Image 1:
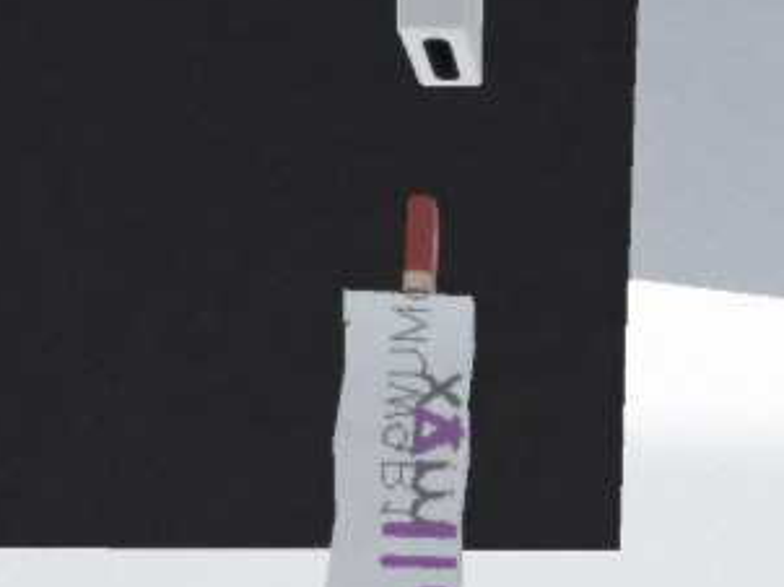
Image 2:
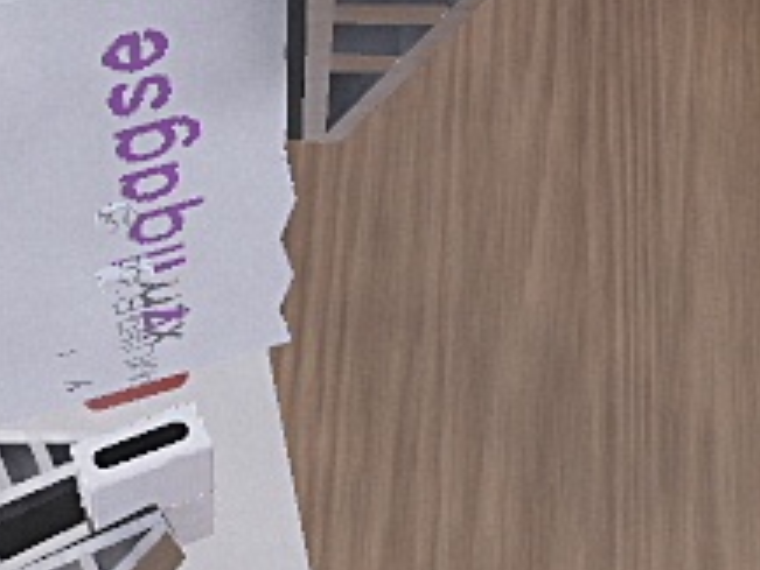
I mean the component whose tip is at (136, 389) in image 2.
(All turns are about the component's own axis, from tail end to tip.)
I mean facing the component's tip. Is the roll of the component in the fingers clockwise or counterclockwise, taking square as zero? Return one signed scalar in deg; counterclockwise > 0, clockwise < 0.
-19
